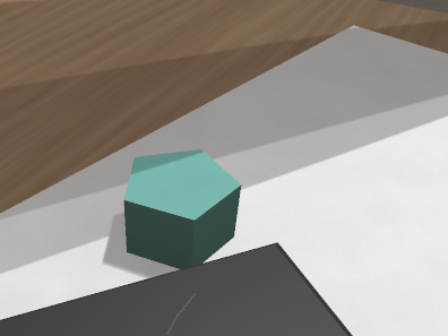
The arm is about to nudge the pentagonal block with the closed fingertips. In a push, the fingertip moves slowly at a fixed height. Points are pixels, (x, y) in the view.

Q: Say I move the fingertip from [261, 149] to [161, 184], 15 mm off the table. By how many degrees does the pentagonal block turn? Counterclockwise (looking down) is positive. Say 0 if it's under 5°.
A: 44

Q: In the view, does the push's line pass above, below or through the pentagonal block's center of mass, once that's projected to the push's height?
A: Above it

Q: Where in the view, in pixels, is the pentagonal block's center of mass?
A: [177, 207]

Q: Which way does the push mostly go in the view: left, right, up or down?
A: left
